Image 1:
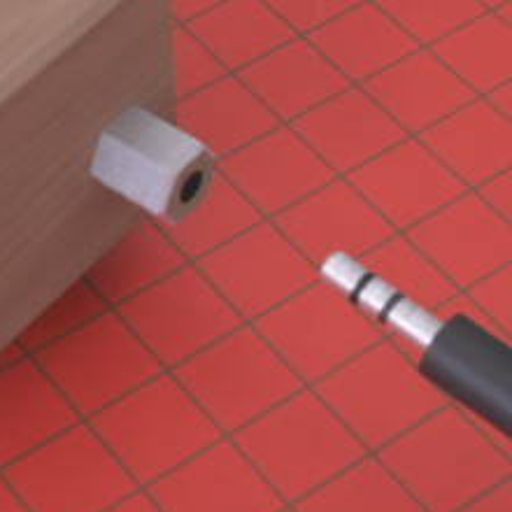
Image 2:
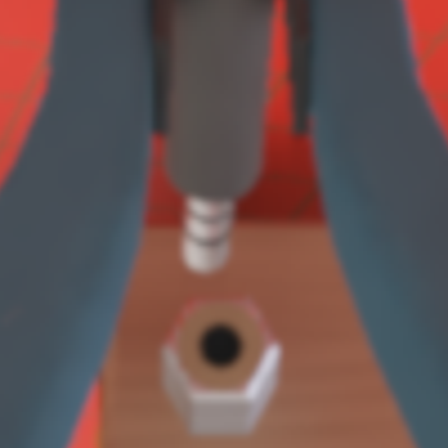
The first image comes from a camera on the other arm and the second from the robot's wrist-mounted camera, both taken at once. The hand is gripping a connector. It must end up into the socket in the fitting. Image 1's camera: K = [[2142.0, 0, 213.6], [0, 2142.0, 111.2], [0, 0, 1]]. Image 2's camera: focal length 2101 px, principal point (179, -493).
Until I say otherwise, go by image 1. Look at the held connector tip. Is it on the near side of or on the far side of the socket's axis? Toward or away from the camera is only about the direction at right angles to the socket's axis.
far side

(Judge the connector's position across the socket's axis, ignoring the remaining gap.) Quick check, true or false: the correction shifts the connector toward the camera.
True

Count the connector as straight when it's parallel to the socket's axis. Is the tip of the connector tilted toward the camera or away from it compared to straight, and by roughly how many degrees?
Toward the camera, 5°

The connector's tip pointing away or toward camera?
toward

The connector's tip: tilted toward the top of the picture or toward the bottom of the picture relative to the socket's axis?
up

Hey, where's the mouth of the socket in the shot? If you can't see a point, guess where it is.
(191, 186)

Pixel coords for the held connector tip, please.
(326, 262)

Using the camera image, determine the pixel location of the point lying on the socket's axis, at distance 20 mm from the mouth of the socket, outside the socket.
(351, 279)

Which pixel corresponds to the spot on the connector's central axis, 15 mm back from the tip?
(448, 348)

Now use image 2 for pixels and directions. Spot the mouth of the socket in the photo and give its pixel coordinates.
(220, 345)

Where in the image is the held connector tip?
(205, 252)

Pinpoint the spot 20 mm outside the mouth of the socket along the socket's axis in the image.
(224, 255)

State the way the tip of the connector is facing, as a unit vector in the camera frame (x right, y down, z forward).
[-0.03, 0.73, 0.68]

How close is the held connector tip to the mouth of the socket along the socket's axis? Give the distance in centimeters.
1.60 cm

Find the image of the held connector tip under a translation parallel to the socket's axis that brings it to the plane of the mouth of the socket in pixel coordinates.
(203, 325)

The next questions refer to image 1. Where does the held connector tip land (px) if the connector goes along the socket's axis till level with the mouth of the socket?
(200, 189)
